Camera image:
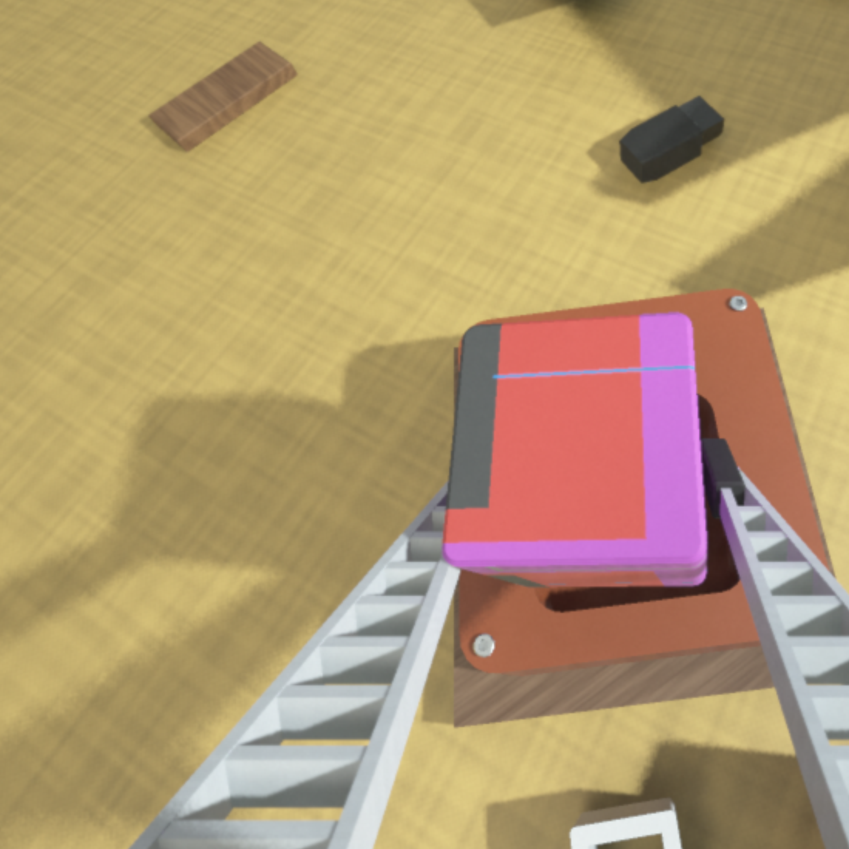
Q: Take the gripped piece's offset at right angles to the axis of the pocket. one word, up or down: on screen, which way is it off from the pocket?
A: down
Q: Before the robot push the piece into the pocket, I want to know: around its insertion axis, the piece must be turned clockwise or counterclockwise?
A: Counterclockwise
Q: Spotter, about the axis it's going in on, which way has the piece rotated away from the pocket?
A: Clockwise
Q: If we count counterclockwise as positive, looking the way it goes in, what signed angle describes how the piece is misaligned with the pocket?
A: -7°
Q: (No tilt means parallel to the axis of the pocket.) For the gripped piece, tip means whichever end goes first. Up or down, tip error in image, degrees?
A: Up 3°
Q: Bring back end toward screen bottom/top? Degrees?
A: Toward screen top, 3°
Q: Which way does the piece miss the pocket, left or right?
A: left
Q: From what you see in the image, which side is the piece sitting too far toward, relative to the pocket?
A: The left
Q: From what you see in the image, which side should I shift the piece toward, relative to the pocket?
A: The right
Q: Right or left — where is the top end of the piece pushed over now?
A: It is pushed over to the left.
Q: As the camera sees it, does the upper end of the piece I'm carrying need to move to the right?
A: Yes
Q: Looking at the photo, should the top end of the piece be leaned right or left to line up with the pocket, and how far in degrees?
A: Right, 4°
